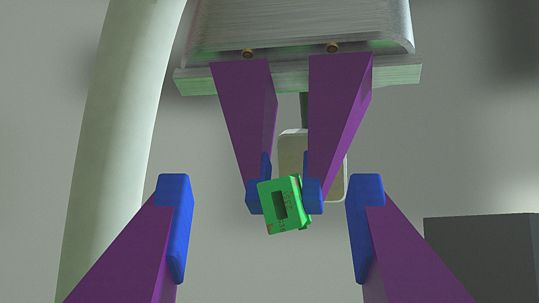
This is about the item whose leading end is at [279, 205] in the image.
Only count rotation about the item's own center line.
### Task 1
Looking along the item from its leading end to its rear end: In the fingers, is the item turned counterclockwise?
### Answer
yes
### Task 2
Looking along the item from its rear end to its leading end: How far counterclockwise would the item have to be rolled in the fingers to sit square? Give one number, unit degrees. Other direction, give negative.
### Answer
13
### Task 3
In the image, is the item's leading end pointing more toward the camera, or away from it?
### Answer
toward
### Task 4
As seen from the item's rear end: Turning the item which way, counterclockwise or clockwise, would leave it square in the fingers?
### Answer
counterclockwise
